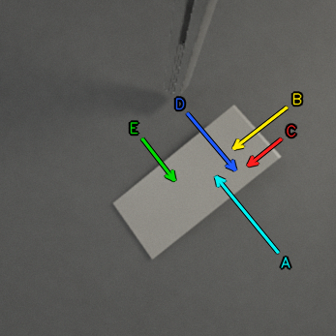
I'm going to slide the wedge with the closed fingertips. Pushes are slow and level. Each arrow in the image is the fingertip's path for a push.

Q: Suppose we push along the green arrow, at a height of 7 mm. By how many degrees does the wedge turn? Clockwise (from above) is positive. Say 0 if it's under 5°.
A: -20
